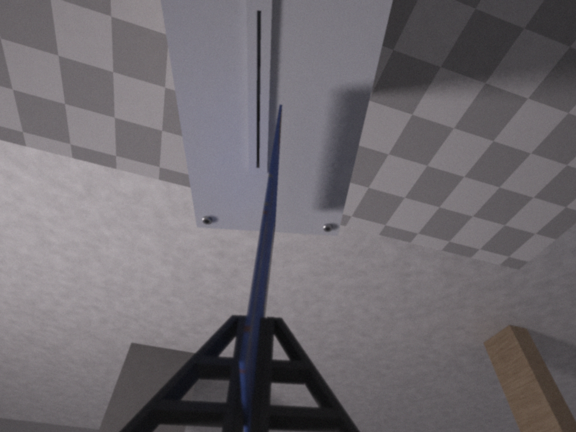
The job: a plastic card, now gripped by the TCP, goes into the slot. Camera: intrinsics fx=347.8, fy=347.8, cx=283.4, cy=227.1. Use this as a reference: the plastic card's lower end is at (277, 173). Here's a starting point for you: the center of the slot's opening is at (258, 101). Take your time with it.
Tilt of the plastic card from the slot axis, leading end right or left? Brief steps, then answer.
Leading end at (277, 173)
50 mm back along its center line: (264, 279)
If it were straight, that would be at (269, 279)
The difference has a component of 5.5 px left
At about 3.66 px/mm, that's 5.5 / 3.66 = 1.5 mm
Its tail end leans asin(1.5 / 50) = 2° that way, so its leading end points right
Answer: Right
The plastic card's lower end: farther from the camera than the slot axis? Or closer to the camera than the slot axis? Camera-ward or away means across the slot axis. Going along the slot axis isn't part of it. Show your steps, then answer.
Leading end at (277, 173), slot at (258, 101)
Gap along the axis ≈ 7.2 mm
Pushed straight in, it lands at (278, 162)
Its miss has a component of 57.8 px farther from the camera
Scale that way ≈ 2.46 px/mm
Offset = 57.8 / 2.46 = 23.5 mm
Answer: Farther
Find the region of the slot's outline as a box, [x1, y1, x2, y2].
[256, 14, 261, 165]
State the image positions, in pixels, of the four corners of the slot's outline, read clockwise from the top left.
(256, 14), (261, 14), (259, 165), (256, 165)
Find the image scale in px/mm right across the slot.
2.9
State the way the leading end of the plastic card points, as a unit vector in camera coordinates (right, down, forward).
[0.06, -0.69, 0.72]
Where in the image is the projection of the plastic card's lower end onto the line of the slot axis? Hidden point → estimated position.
(256, 111)
